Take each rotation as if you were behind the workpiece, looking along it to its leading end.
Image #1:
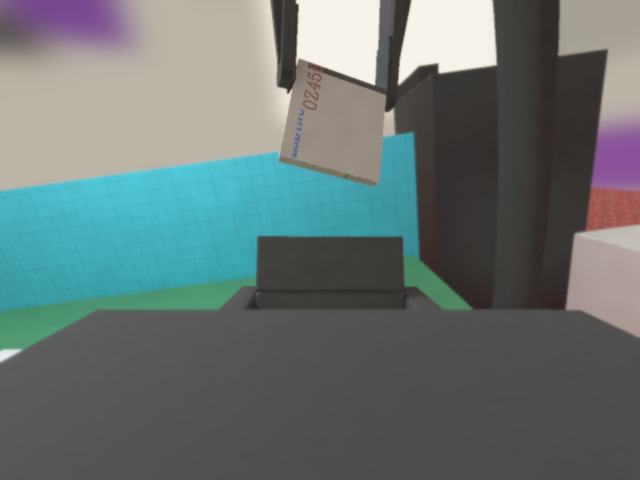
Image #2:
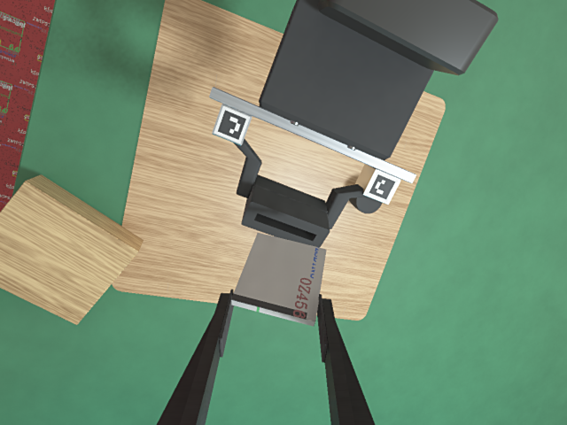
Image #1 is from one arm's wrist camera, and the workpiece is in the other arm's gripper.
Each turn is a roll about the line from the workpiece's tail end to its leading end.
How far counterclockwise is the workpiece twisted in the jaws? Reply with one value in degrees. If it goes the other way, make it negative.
-5
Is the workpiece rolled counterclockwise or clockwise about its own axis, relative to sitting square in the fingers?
Clockwise
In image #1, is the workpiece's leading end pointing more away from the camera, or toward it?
Toward
